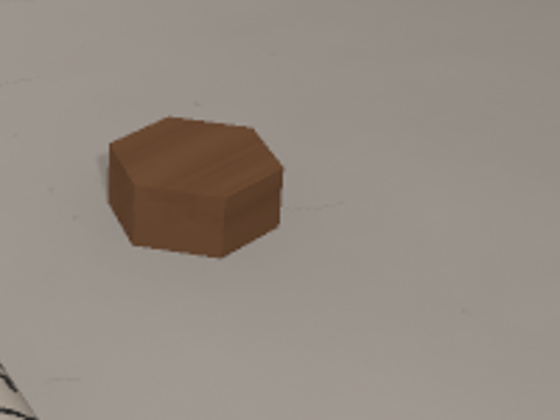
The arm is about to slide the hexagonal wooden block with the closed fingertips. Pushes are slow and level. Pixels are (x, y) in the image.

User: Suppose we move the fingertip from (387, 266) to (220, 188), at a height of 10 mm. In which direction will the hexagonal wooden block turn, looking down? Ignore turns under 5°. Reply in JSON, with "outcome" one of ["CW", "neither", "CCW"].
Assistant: {"outcome": "neither"}
